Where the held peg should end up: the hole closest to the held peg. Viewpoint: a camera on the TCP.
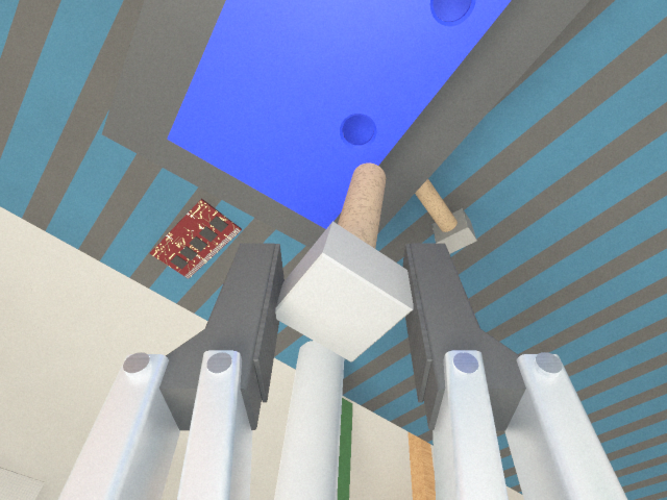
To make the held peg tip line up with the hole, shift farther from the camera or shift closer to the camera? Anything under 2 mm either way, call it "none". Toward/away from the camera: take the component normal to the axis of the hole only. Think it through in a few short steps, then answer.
Tip at x=369, y=178, hole at x=358, y=131
Gap along the axis ≈ 29.7 mm
Pushed straight in, it lands at x=369, y=145
Its miss has a component of 13.4 px farther from the camera
Scale that way ≈ 2.23 px/mm
Offset = 13.4 / 2.23 = 6.0 mm
Final answer: closer

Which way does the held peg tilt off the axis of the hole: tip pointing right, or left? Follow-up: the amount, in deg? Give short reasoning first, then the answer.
Tip at x=369, y=178
50 mm back along its center line: x=351, y=257
If it were straight, that would be at x=368, y=264
The difference has a component of 17.3 px left
At about 3.59 px/mm, that's 17.3 / 3.59 = 4.8 mm
Its back end leans asin(4.8 / 50) = 6° that way, so its tip points right
Final answer: right, 6°

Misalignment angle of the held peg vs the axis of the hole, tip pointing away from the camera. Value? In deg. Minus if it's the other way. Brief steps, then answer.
Tip at x=369, y=178
50 mm back along its center line: x=351, y=257
If it were straight, that would be at x=368, y=264
The difference has a component of 6.0 px closer to the camera
At about 2.77 px/mm, that's 6.0 / 2.77 = 2.2 mm
Its back end leans asin(2.2 / 50) = 3° that way, so its tip points farther from the camera
Final answer: 3

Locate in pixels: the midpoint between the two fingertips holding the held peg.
x=342, y=265

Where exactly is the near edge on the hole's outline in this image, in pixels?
x=358, y=116

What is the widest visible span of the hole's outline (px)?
32 px

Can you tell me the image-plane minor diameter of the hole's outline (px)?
30 px

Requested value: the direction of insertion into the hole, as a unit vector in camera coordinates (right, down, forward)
[0.05, -0.61, 0.79]

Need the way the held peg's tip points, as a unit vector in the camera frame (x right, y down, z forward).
[0.15, -0.57, 0.81]
